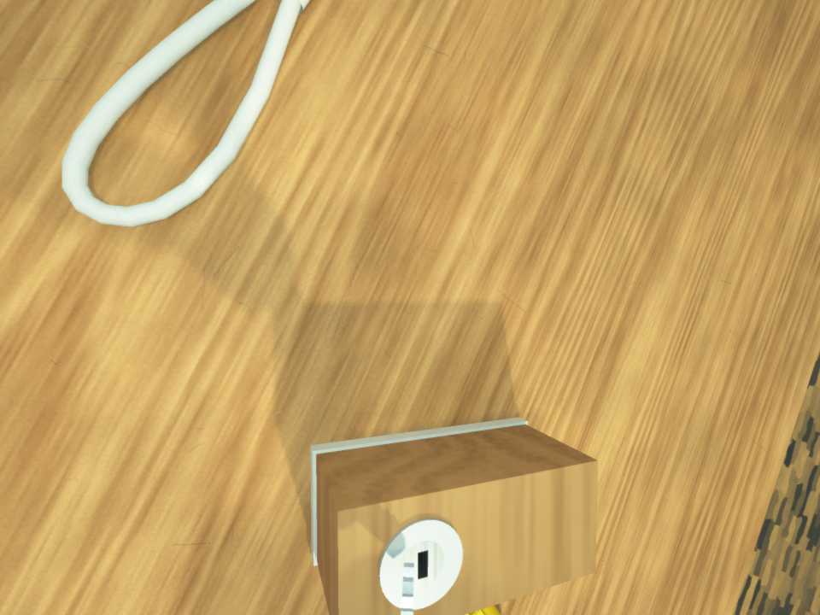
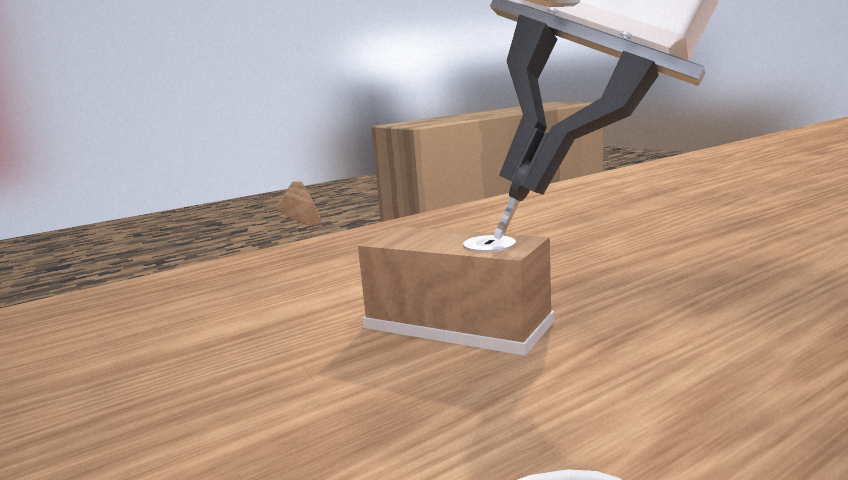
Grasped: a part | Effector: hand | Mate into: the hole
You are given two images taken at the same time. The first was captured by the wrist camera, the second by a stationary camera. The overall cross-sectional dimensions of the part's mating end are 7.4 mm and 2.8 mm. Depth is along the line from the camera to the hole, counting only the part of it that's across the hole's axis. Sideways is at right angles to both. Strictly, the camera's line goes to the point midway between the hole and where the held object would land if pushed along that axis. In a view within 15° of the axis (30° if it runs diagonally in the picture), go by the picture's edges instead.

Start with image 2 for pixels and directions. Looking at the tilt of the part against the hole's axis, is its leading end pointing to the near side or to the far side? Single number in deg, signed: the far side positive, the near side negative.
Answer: -8
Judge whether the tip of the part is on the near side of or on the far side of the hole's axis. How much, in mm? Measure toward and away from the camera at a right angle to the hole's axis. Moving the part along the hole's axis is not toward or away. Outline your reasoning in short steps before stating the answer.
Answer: Image 2: leading end at (496, 238), hole at (489, 242)
Image 1: leading end at (409, 565), hole at (422, 564)
Let g be the gap along the axis, d the offset away from image 2's camera, and s the offset to the right in image 2
s ≈ 3.6 mm
In image 2 it looks 1.7 mm out along the axis: 0.96 g + 0.28 d = 1.7
In image 1 it looks -2.0 mm out along the axis: 0.66 g + 0.75 d - 0.06 s = -2.0
Solving: g = 3.3 mm, d = -5.3 mm
=> Near side, 5.3 mm
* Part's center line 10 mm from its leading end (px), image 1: (407, 604)
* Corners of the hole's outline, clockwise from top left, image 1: (417, 552), (428, 549), (428, 576), (417, 579)
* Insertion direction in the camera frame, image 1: [-0.36, -0.04, 0.93]
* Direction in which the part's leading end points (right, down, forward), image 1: [0.04, -0.34, 0.94]
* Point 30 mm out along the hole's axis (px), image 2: (486, 180)
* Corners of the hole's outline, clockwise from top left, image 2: (483, 244), (489, 239), (495, 240), (489, 244)
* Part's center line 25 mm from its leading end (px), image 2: (519, 190)
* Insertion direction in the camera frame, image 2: [0.08, 0.96, 0.27]
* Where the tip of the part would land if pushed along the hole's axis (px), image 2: (497, 244)
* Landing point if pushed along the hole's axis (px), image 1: (404, 558)
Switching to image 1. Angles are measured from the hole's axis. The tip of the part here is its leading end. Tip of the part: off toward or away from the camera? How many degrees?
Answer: Toward, 6°
